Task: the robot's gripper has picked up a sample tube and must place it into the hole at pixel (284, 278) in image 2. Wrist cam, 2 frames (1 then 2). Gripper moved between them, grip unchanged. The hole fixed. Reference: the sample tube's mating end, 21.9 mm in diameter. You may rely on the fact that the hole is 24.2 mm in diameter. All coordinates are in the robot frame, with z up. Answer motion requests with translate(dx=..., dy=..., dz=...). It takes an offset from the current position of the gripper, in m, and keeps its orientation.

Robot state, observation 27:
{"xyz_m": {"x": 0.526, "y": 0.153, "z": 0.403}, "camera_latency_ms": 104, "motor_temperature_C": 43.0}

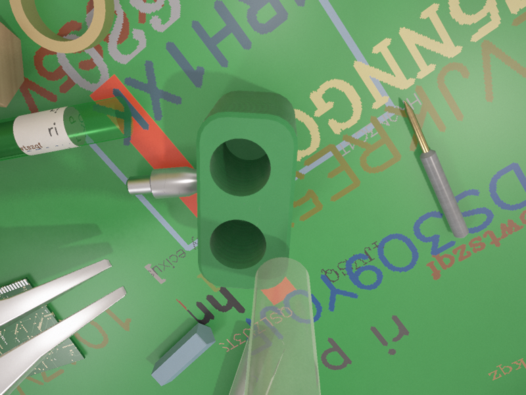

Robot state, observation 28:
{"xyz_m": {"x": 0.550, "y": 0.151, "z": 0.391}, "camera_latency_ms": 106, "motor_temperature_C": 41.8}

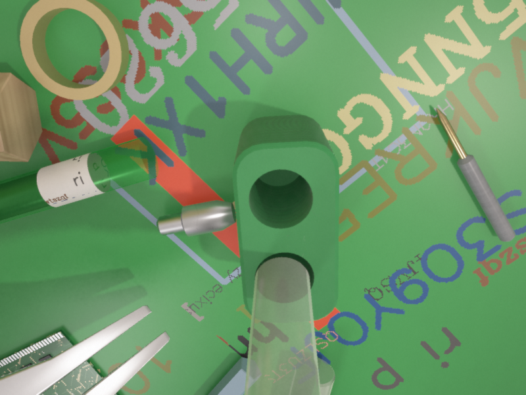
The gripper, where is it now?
{"x": 0.550, "y": 0.151, "z": 0.391}

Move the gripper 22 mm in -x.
translate(dx=-0.022, dy=0.000, dz=0.000)
